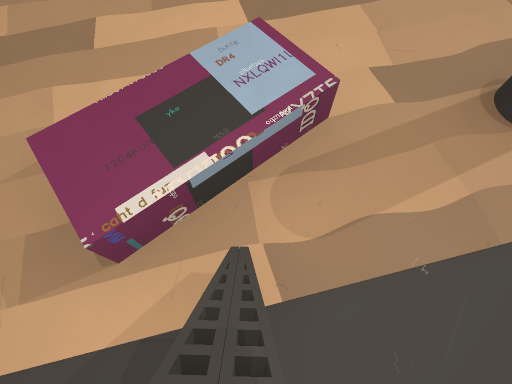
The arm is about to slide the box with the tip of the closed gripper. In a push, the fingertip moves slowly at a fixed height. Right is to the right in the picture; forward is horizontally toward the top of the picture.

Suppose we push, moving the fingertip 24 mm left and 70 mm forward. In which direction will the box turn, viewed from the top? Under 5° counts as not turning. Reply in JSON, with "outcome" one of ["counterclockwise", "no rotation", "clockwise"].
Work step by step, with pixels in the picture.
The push goes from (240, 258) to (201, 137).
In the picture, it goes mostly up.
The center of mass is at (196, 126). Projected to the push's height, it's at (198, 133).
The push's line passes through the center of mass.
Pushing up, through the center of mass, slides it with almost no turn.
Answer: {"outcome": "no rotation"}
